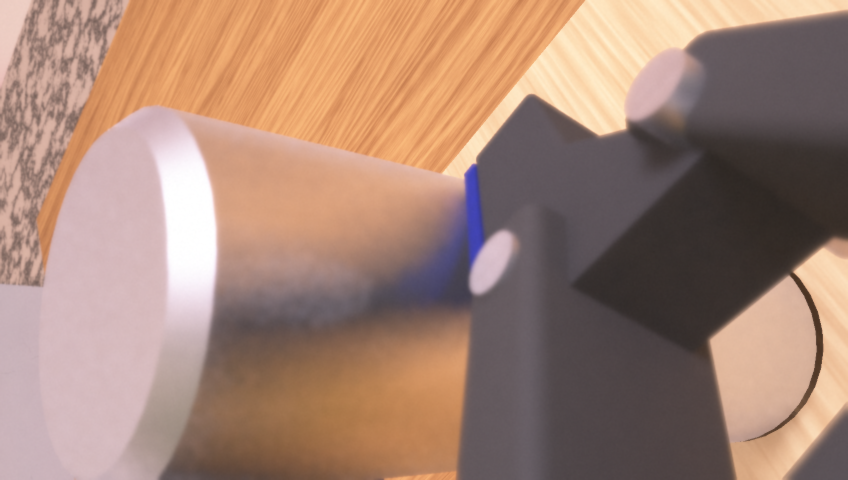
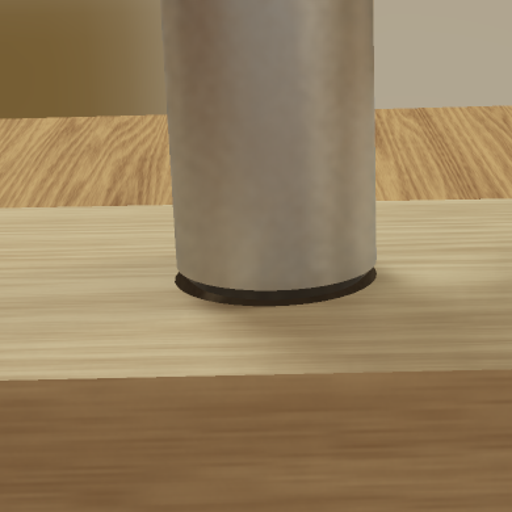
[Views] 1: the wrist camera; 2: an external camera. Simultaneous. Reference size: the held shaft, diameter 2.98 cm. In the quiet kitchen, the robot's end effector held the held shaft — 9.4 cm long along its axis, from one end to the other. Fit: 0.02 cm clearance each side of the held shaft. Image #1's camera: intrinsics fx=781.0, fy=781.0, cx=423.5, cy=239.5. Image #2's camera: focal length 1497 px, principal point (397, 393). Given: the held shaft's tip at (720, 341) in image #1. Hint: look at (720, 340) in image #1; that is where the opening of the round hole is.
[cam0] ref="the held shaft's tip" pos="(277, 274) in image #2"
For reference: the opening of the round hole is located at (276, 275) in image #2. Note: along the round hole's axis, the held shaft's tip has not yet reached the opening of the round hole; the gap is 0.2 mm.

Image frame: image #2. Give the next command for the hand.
It's lined up and straight, so guide it straight in.
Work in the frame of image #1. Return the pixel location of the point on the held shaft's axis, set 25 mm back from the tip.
(626, 335)
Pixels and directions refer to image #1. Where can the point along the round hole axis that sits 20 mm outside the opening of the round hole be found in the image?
(647, 335)
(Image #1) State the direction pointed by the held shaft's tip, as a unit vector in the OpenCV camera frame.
[0.74, 0.12, 0.66]
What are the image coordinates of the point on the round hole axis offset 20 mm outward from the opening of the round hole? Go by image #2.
(270, 143)
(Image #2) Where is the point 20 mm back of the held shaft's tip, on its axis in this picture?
(272, 141)
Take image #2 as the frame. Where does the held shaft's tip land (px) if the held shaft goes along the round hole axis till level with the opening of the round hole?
(277, 275)
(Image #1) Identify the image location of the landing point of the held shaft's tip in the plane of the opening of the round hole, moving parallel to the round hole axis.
(721, 341)
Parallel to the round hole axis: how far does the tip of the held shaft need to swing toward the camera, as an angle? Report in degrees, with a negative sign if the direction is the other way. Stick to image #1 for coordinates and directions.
0
